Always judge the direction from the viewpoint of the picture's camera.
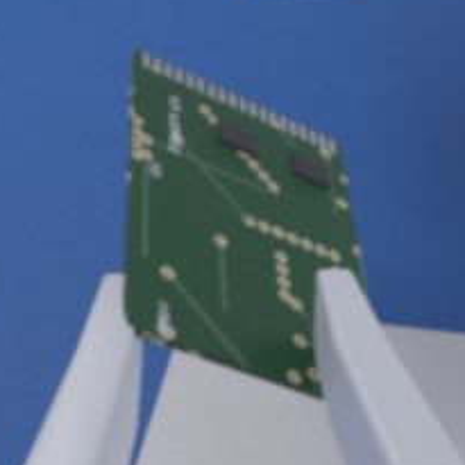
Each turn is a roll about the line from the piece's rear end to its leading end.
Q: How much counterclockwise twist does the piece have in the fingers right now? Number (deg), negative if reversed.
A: -31
